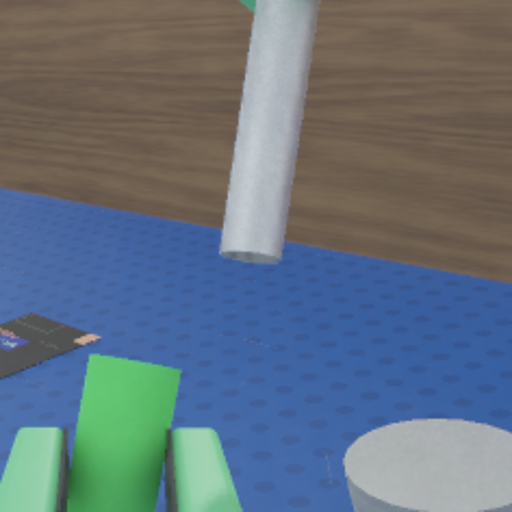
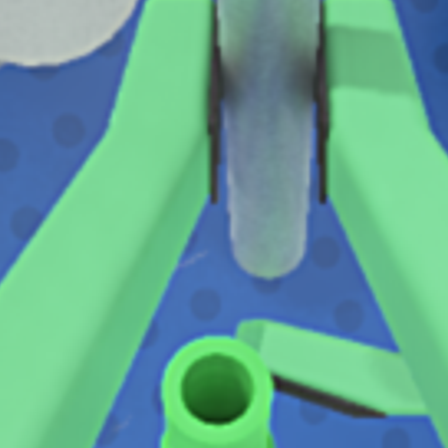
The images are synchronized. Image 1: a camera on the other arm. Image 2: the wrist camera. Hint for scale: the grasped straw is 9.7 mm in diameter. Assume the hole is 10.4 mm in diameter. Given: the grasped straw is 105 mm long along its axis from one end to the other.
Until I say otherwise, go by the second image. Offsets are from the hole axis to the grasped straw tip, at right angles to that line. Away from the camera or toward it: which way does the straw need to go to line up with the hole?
toward
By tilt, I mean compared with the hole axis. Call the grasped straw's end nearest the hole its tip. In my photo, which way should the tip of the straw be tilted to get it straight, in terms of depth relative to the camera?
Toward the camera
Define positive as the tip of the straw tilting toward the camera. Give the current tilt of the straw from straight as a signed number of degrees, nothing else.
-1.8
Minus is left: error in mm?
6.2 mm
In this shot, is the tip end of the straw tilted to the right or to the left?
It's tilted to the right.
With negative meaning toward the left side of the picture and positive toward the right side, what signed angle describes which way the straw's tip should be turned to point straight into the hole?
-1.5°
